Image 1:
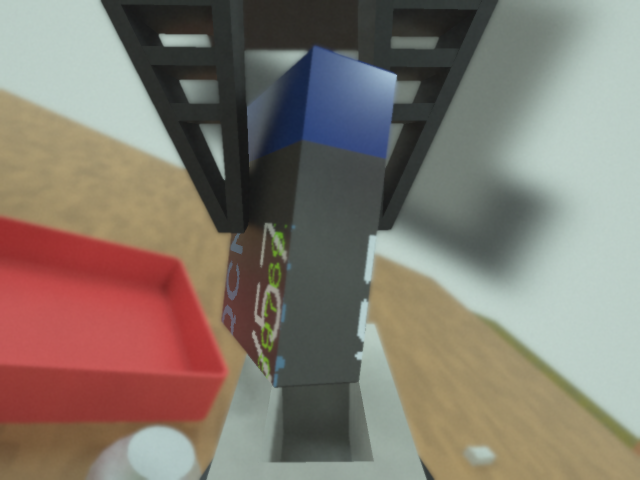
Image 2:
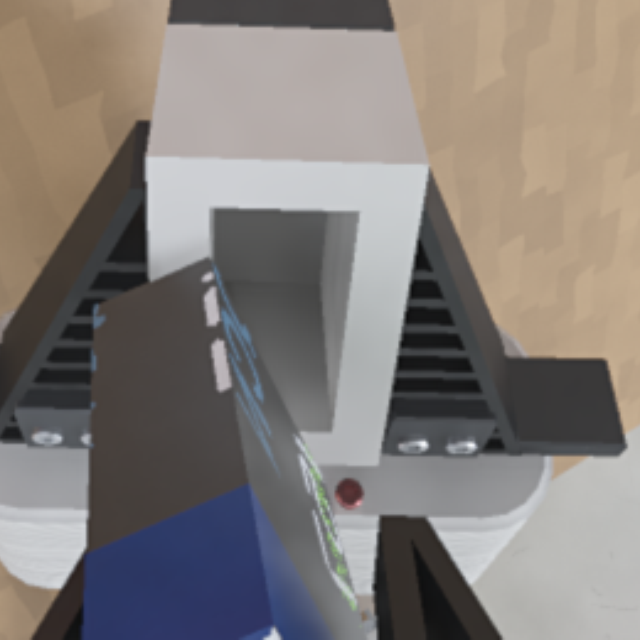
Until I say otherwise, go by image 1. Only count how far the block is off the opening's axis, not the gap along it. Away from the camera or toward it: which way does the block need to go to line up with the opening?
away
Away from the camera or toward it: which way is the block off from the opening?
toward
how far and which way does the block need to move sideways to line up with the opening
6.4 mm right
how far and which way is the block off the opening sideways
6.4 mm left
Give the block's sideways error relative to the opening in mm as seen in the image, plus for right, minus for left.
-6.4 mm
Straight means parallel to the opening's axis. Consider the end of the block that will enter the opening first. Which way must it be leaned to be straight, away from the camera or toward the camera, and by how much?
Away from the camera, 12°
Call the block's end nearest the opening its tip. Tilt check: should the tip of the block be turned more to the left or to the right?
right
